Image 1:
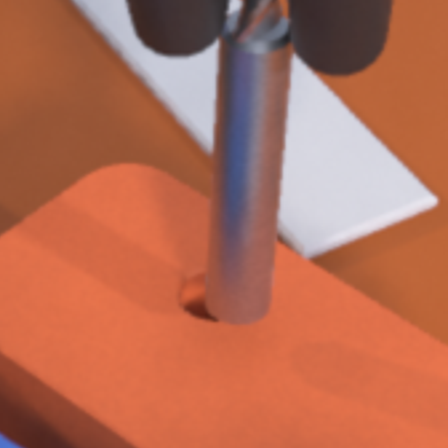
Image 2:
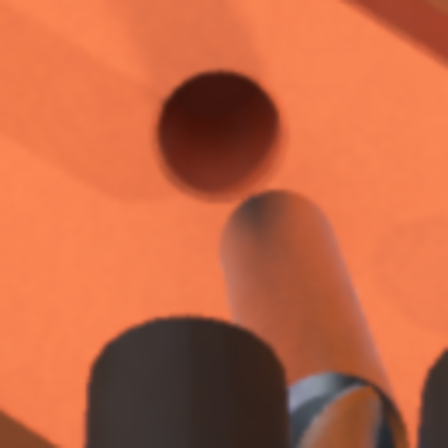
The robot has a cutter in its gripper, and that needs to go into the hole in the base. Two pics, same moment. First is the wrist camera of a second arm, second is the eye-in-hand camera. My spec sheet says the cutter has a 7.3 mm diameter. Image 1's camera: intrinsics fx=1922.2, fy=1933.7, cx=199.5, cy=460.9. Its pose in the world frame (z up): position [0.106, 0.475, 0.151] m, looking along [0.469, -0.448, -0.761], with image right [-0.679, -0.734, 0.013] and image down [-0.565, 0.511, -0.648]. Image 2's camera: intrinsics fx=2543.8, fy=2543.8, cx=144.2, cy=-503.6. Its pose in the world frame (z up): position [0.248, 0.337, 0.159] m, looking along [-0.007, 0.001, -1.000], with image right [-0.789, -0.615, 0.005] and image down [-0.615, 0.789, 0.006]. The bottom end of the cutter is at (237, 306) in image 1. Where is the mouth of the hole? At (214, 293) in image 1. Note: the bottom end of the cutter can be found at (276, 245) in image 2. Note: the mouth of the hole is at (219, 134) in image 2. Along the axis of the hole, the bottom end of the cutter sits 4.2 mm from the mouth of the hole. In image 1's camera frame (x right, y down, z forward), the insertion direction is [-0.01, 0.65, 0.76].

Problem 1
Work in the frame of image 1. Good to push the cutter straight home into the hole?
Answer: Not yet. Move the cutter 2.6 mm left and 6.2 mm to the far side. Then slide it straight in.
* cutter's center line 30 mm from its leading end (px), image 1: (253, 82)
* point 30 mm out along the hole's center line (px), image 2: (239, 281)
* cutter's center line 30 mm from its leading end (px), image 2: (321, 406)
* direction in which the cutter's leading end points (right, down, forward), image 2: [-0.02, 0.02, 1.00]
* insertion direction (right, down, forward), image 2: [-0.01, -0.01, 1.00]
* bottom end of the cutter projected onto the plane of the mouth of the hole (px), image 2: (272, 225)
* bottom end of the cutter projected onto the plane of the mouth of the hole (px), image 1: (236, 333)
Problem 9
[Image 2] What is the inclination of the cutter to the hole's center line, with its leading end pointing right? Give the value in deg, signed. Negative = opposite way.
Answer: -1
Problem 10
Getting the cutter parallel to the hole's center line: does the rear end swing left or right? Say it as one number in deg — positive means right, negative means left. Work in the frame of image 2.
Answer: -1
